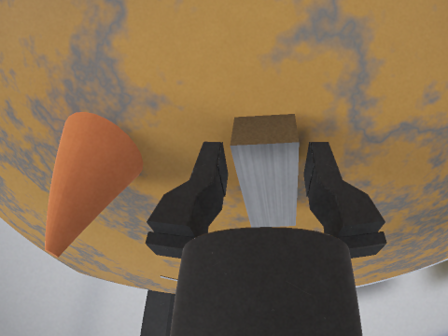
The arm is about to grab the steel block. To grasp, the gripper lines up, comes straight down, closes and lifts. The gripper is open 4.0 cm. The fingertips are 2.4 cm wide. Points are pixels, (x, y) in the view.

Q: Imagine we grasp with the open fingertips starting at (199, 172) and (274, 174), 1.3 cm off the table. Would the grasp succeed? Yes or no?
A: No
